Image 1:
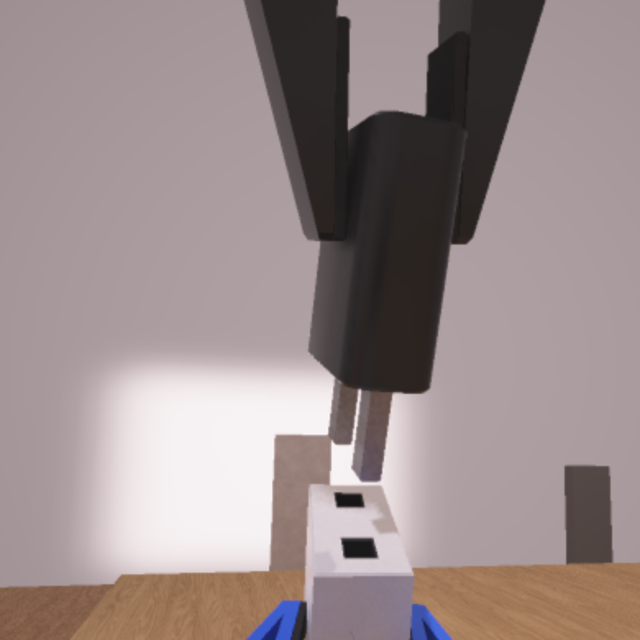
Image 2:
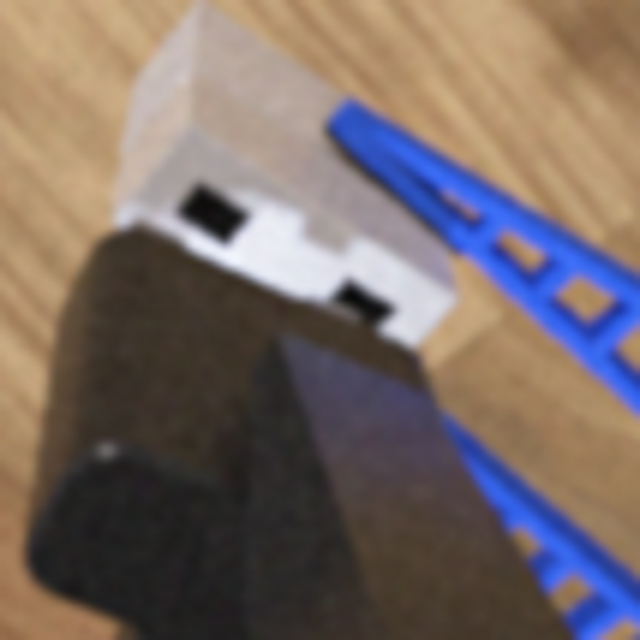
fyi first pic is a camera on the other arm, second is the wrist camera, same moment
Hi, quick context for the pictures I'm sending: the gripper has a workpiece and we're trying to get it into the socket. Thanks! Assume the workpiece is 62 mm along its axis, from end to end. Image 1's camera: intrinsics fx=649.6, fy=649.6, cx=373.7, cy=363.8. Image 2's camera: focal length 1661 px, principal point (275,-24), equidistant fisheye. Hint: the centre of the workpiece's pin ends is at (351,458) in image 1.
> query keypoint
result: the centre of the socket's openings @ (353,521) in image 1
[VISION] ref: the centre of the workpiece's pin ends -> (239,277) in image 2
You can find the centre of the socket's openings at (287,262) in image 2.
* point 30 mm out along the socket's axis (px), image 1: (362,367)
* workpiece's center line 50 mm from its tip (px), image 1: (384,202)
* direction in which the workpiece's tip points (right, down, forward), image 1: [-0.13, 0.98, 0.15]
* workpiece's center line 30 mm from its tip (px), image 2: (249,405)
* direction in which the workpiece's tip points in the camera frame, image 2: [-0.05, -0.25, 0.97]
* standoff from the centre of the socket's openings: 10.5 mm
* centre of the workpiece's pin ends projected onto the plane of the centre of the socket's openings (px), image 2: (239,236)
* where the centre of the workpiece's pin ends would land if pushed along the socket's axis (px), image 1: (348,507)
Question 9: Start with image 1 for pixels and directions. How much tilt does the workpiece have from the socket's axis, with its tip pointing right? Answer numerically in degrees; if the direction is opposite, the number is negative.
-4
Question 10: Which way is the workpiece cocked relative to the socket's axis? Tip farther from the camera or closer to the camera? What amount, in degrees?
closer, 1°
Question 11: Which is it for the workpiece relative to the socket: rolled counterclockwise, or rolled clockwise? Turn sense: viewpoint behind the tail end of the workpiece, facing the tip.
counterclockwise
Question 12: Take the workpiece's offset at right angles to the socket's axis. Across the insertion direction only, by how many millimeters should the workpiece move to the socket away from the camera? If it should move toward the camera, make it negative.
-6.7 mm
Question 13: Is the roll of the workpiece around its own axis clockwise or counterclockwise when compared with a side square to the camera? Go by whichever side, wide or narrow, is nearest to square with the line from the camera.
counterclockwise
